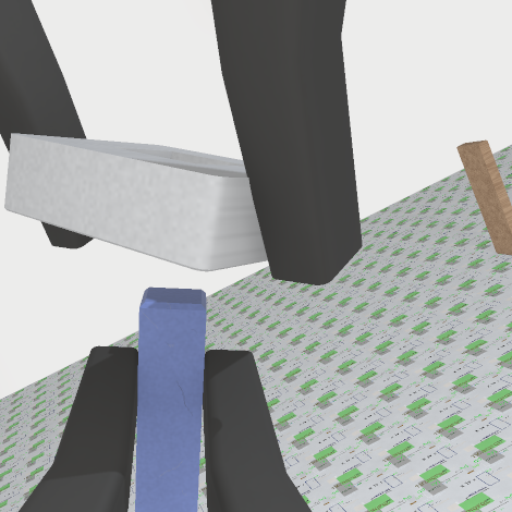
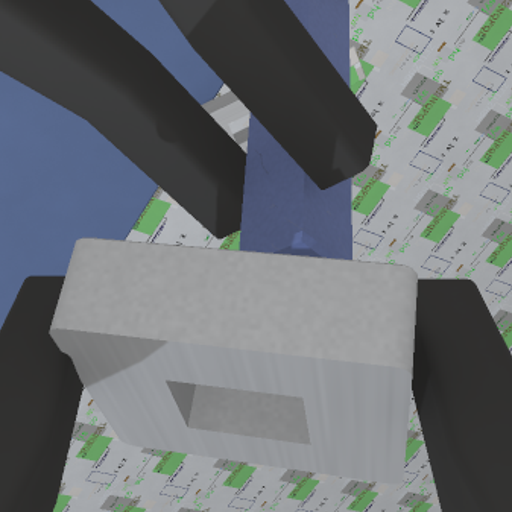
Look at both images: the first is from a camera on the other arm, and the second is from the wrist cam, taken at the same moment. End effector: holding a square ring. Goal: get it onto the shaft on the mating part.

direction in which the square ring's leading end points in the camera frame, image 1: [-0.14, 0.96, 0.24]

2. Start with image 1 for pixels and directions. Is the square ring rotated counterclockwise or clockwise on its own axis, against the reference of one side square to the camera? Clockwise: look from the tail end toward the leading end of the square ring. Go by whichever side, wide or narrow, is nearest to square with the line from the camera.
clockwise
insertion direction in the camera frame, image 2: [0.12, -0.77, 0.62]
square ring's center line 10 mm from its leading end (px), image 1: (181, 167)

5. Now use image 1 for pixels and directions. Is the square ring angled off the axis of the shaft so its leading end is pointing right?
no

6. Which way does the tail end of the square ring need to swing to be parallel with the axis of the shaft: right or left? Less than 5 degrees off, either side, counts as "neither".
left

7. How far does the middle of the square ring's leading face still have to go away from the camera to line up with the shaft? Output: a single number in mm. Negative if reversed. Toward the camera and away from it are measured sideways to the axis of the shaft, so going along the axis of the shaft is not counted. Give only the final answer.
8.3

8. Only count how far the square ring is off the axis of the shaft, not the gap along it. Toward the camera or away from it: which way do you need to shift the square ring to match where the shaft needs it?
Away
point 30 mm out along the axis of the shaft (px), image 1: (180, 121)

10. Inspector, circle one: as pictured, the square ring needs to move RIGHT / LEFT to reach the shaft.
Right

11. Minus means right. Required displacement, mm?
-0.8 mm
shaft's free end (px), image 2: (295, 268)

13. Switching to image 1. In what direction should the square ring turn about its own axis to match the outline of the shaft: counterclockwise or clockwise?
counterclockwise
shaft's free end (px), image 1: (174, 295)
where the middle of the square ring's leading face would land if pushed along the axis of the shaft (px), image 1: (169, 308)
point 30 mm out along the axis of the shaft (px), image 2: (288, 479)
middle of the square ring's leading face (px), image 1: (171, 229)

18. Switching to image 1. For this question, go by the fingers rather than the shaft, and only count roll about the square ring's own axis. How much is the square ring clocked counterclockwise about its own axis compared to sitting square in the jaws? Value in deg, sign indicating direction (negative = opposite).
6
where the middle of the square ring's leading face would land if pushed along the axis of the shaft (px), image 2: (260, 239)
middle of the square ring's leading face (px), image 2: (255, 325)
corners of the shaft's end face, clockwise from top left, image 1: (149, 287), (201, 289), (201, 304), (145, 301)
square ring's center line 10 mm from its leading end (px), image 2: (242, 400)
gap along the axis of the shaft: 13.2 mm
